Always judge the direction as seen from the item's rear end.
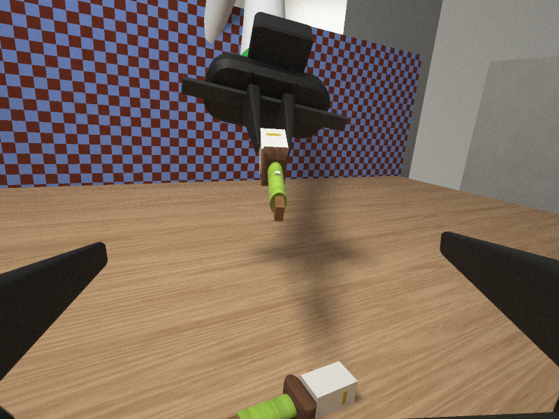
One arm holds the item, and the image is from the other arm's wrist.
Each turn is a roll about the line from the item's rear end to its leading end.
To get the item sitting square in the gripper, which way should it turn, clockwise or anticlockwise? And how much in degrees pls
anticlockwise, 10°
